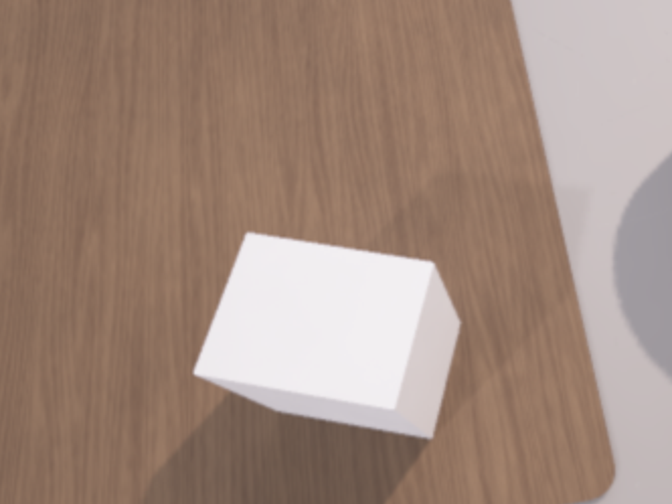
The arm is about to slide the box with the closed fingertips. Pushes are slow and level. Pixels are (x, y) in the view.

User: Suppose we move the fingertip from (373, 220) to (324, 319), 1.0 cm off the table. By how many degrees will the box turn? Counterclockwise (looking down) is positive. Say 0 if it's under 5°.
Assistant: 13
